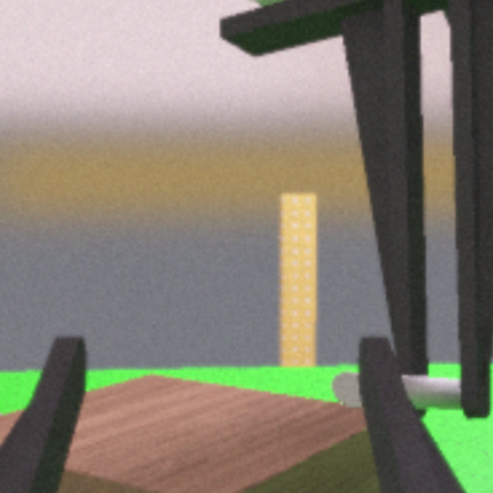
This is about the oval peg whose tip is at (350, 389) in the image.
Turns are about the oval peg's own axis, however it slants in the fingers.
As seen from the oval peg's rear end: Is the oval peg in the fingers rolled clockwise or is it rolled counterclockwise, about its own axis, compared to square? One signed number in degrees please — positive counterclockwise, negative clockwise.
16
